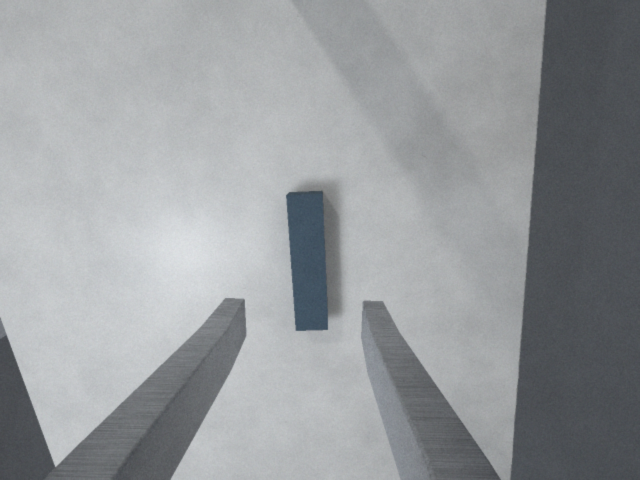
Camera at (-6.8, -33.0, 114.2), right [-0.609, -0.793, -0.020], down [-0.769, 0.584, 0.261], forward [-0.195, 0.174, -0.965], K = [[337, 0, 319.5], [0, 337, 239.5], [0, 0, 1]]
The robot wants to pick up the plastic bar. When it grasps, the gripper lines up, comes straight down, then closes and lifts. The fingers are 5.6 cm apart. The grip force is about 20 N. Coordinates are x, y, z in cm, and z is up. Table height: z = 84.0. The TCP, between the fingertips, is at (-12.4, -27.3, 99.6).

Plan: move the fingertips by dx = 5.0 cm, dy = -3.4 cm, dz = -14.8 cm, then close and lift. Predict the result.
The fingers miss it, and close on air.
